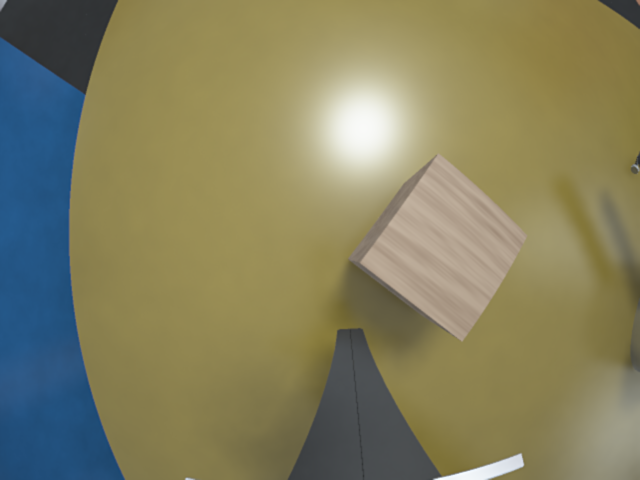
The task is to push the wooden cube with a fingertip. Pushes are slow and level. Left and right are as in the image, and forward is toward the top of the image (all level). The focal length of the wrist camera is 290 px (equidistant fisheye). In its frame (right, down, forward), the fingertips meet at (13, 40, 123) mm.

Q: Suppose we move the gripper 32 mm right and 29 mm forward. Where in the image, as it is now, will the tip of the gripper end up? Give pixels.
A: (421, 265)

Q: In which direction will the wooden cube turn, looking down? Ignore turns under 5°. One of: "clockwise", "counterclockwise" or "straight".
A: straight
